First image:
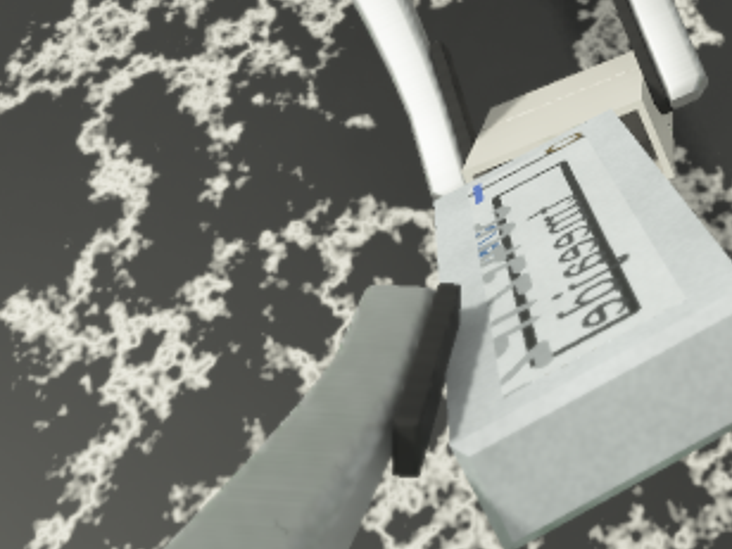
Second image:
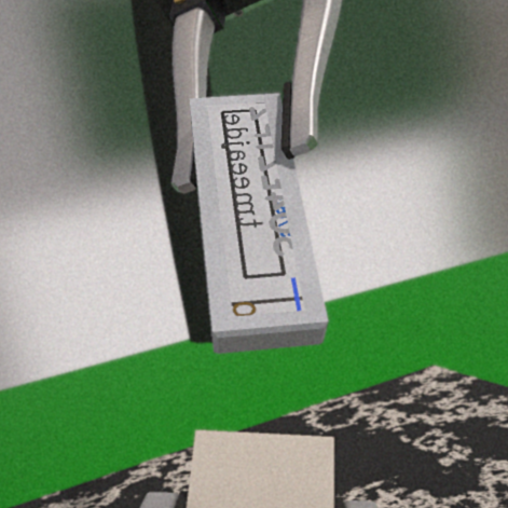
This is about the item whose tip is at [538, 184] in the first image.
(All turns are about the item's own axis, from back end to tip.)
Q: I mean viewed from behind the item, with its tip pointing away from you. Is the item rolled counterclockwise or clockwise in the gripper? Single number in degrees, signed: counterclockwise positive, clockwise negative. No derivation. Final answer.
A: +29

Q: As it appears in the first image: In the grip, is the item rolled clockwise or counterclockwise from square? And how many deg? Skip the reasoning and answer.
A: Counterclockwise, 29°

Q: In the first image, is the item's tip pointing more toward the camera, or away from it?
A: Away

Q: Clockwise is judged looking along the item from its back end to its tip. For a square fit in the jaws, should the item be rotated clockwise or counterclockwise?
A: Clockwise
